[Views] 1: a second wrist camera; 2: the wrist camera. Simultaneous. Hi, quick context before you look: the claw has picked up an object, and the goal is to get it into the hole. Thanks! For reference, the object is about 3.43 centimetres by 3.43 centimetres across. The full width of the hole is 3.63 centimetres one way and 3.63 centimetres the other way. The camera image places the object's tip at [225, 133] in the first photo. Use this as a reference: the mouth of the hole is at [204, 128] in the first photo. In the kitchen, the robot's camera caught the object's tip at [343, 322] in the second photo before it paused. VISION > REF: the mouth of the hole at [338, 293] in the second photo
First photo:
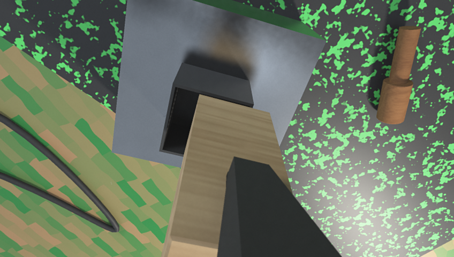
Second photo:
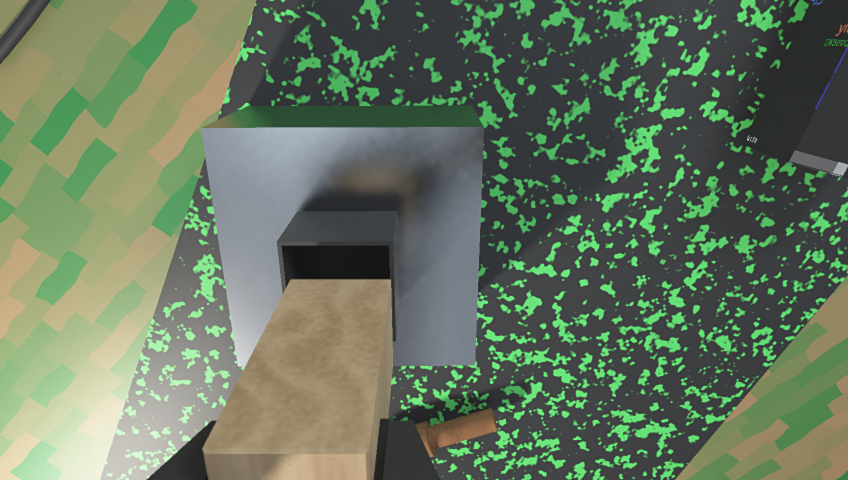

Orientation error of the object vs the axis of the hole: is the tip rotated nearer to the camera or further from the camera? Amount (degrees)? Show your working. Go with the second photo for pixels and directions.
If it were straight, the object would be seen about 31° from end-on
It's seen about 31° from end-on
Its tail end leans 31 - 31 = 0°
=> 0 degrees
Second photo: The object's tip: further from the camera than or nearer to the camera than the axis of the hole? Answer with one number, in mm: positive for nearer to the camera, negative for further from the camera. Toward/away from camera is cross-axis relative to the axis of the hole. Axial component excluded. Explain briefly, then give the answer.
The second photo: tip at [343, 322], hole at [338, 293]
The first photo: tip at [225, 133], hole at [204, 128]
Let g be the gap along the axis, d the offset away from the second photo's camera, and s the offset to the right in the second photo
s ≈ 4.6 mm
In the second photo it looks 9.0 mm out along the axis: 0.48 g + 0.88 d - 0.02 s = 9.0
In the first photo it looks 10.6 mm across the axis (right is positive): 0.91 d + 0.41 s = 10.6
Solving: g = 1.4 mm, d = 9.6 mm
=> -9.6
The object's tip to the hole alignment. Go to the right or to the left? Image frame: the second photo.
left
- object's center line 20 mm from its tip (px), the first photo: [224, 156]
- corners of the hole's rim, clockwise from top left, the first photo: [175, 86], [250, 106], [229, 165], [162, 149]
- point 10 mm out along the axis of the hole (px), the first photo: [202, 139]
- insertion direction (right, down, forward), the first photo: [0.00, -0.50, 0.87]
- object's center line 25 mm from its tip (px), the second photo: [332, 363]
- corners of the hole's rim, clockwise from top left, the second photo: [281, 245], [389, 245], [391, 338], [291, 338]
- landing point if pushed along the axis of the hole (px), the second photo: [344, 319]
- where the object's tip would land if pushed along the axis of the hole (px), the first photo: [225, 131]
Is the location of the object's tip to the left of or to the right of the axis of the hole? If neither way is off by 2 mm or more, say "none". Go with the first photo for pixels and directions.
right
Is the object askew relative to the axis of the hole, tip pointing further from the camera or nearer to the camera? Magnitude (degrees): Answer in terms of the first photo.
0 degrees
